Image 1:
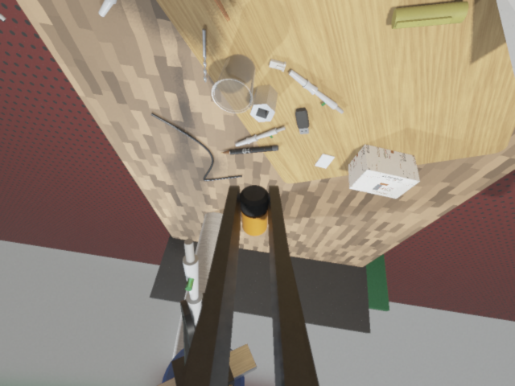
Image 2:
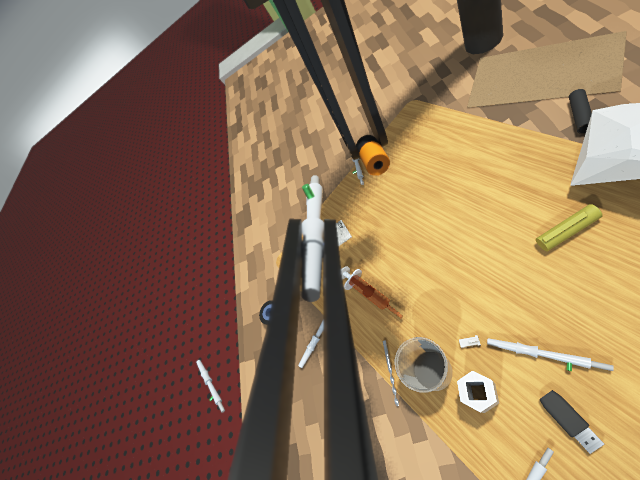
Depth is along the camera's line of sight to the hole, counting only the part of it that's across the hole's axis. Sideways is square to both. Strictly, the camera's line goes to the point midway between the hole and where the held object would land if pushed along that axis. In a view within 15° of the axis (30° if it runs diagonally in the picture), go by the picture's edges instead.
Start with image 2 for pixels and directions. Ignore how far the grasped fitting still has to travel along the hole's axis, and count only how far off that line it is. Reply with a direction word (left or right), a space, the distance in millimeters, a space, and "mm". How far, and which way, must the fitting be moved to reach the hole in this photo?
right 31.5 mm

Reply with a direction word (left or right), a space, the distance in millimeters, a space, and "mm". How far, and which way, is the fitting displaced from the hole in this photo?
left 31.5 mm

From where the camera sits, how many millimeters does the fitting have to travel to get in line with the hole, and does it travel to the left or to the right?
31.5 mm, to the right

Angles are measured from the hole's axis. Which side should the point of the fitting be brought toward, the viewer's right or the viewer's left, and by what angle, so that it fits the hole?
The viewer's left, 5°

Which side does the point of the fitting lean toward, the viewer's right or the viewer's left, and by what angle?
The viewer's right, 5°

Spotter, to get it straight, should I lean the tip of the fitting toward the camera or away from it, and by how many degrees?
Toward the camera, 10°

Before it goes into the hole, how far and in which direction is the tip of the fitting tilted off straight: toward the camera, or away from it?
10° away from the camera

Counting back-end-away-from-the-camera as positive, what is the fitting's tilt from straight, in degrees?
-10 degrees
